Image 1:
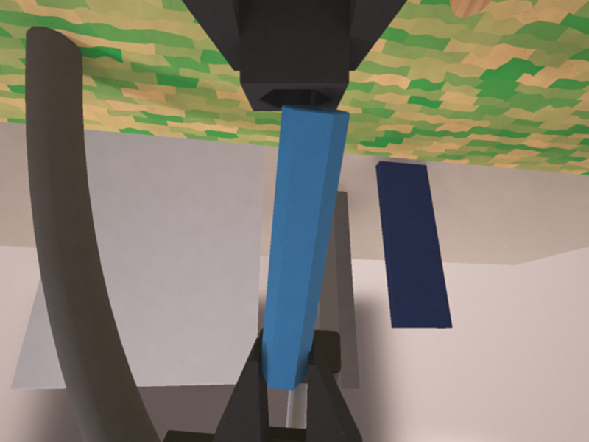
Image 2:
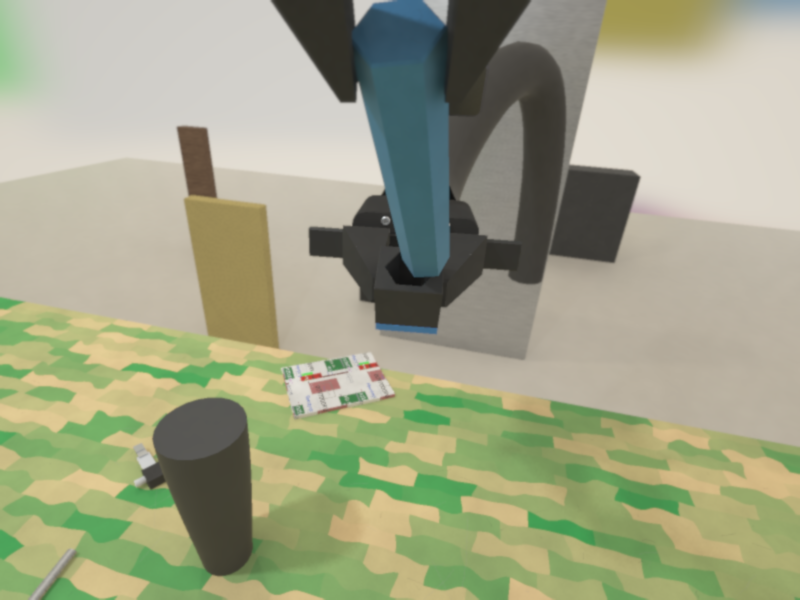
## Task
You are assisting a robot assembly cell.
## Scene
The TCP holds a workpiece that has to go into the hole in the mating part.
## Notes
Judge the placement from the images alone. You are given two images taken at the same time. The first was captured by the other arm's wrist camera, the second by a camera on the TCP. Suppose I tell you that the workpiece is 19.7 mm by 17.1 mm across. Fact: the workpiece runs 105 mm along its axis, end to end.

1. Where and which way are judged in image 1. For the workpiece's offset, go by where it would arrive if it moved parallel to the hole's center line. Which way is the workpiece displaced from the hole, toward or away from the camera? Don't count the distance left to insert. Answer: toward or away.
toward

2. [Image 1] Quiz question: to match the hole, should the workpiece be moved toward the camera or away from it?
Away from it

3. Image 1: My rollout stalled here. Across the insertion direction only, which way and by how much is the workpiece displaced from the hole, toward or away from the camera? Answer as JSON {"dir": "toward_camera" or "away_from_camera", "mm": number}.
{"dir": "toward_camera", "mm": 3}

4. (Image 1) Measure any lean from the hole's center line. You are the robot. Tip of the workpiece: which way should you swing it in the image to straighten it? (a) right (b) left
b

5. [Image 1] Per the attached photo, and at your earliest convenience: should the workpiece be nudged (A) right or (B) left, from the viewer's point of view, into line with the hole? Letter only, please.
B

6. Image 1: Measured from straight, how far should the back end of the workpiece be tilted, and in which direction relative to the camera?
19°, toward the camera

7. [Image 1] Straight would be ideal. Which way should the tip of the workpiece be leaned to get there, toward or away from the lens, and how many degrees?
Away from the lens, 19°

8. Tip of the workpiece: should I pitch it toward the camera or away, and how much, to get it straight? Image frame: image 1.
Away, 19°
